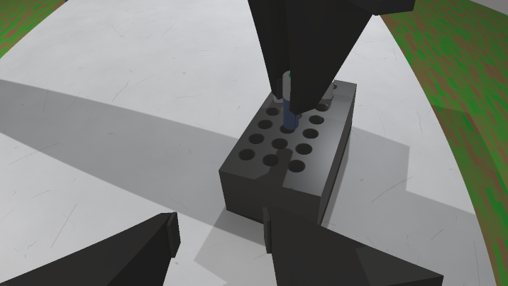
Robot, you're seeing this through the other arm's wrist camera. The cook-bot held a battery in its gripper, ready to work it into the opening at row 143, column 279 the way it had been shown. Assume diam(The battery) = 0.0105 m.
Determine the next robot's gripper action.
Swing the battery's rear end 14 deg farther from the camera, pivoting on its leading end. Move the battery 7.8 mm left and 5.1 mm closer to the camera. Then push it straight in.
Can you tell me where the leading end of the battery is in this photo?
(290, 123)
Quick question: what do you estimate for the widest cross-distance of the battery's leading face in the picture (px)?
15
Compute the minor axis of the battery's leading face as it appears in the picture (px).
12
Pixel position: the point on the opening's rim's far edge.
(279, 138)
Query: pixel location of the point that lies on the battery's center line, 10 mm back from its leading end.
(291, 114)
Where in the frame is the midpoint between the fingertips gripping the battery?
(293, 102)
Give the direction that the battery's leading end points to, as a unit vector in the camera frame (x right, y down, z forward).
[0.10, 0.47, 0.88]
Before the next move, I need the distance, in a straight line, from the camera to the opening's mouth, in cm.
22.9 cm
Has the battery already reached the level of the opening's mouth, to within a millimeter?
no
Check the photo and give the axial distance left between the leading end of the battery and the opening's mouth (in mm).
12.8
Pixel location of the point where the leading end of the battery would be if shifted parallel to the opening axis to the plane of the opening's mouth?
(290, 138)
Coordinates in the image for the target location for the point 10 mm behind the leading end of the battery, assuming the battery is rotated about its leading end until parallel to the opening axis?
(290, 111)
